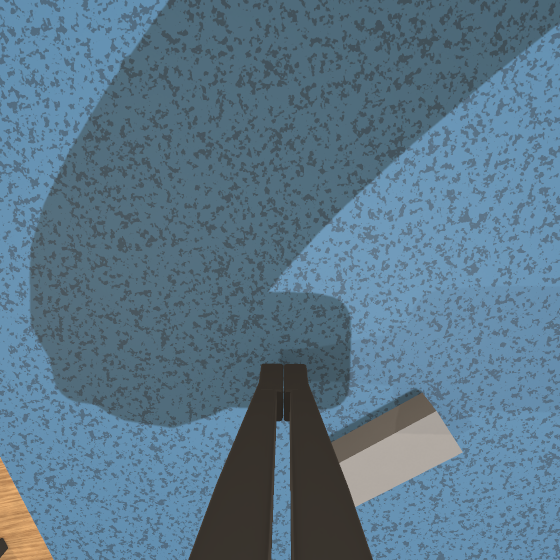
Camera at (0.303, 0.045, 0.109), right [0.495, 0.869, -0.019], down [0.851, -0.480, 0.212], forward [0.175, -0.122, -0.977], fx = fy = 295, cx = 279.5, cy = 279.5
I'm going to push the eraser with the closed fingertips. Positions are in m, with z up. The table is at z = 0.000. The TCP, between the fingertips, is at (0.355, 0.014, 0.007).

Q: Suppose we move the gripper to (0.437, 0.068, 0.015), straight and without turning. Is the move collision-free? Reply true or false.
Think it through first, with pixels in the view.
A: Path of the gripper's tip: (283, 377) to (511, 498)
Height above the table: 0.007 m to 0.015 m
After 0.034 m, a finger hits the eraser at (384, 439).
Answer: false

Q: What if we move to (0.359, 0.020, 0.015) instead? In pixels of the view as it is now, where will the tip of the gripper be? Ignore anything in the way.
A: (302, 391)

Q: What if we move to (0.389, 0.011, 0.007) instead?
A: (316, 447)
